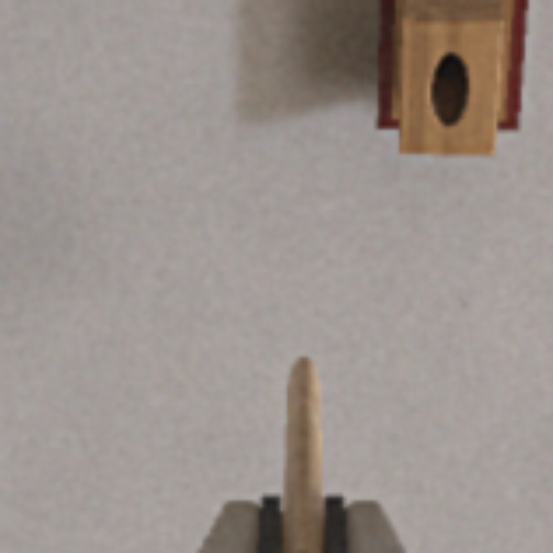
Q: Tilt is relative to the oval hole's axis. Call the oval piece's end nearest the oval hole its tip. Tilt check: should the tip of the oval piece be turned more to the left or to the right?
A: right
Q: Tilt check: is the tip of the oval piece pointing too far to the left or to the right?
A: left
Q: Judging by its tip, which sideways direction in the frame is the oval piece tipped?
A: Left
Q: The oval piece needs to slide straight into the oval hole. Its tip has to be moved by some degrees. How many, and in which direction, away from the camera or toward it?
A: 8 degrees, toward the camera.
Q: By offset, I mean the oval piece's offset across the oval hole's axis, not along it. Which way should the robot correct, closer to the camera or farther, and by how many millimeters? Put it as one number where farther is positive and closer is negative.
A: -27.0 mm
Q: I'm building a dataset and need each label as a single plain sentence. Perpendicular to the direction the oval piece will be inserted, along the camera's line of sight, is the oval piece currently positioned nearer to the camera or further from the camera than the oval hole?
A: It is positioned further from the camera.
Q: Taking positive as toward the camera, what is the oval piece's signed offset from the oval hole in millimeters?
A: -27.0 mm
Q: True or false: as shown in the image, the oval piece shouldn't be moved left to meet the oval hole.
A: True
